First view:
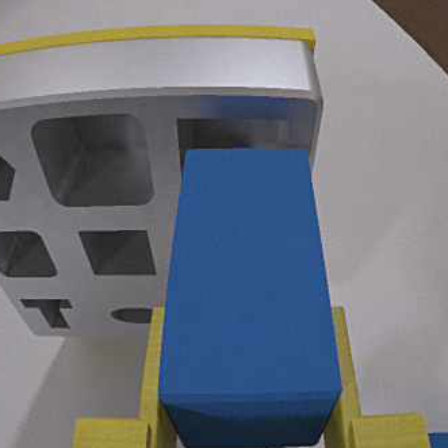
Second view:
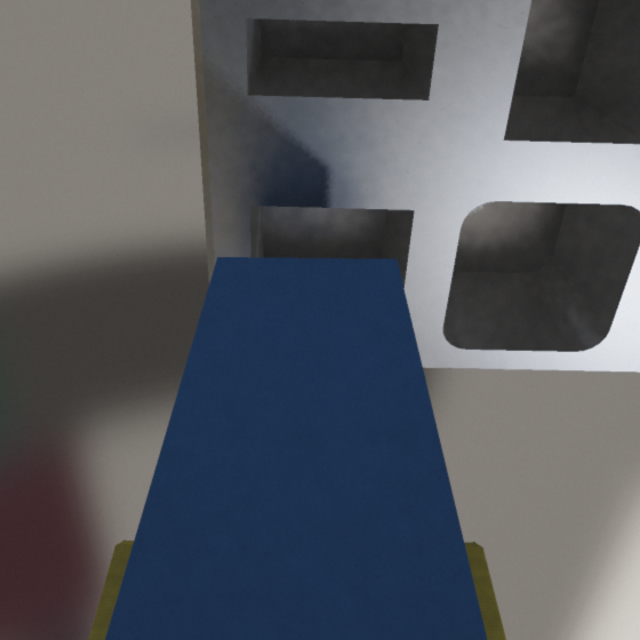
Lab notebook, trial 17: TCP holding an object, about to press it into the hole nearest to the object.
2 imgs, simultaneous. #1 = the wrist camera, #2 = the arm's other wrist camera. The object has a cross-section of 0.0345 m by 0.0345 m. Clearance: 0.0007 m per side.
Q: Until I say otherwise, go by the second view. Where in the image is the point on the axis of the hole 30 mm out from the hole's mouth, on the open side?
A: (333, 365)
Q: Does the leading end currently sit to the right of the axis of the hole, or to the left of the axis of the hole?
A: left
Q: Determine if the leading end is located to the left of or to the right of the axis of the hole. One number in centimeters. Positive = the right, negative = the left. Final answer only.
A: -0.5
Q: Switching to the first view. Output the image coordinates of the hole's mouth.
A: (232, 162)
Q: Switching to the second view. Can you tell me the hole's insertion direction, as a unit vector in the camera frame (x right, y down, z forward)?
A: [0.00, -0.47, 0.88]
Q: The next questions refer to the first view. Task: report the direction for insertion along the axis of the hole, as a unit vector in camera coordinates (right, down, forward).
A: [-0.06, -0.83, 0.56]
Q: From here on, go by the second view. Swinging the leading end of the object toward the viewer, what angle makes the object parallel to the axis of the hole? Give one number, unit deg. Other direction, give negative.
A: -0.6
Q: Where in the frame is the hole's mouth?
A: (328, 277)
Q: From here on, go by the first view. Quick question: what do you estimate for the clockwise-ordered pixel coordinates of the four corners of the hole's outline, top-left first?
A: (176, 118), (289, 120), (280, 201), (183, 200)
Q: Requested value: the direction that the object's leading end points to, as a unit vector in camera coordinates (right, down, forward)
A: [-0.07, -0.82, 0.56]
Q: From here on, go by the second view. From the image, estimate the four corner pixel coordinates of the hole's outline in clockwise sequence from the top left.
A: (249, 205), (414, 210), (397, 339), (252, 336)
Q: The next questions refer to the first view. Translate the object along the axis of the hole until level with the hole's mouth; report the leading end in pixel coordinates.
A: (247, 159)
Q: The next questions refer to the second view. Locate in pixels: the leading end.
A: (306, 325)
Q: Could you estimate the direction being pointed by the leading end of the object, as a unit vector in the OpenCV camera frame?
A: [0.01, -0.48, 0.88]
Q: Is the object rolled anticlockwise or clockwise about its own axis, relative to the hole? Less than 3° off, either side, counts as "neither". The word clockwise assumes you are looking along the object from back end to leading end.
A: neither
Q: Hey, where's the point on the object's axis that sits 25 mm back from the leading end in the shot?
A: (304, 418)
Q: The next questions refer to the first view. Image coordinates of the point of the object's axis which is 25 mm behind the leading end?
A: (246, 250)
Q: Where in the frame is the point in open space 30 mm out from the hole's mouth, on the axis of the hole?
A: (228, 225)
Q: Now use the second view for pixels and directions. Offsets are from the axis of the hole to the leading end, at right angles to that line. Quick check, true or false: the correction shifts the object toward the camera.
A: True
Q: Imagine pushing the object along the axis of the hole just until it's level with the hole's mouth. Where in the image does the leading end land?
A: (307, 282)
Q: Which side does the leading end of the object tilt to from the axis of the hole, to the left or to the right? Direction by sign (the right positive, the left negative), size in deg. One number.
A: 0.8
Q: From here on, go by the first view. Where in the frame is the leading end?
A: (246, 190)
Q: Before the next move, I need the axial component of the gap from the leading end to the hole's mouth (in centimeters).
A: 1.6
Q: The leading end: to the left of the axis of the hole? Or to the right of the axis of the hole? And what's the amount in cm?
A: 0.5 cm right
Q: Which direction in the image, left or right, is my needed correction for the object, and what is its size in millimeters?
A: Left, 5 mm
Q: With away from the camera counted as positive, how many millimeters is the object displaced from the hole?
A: -2 mm
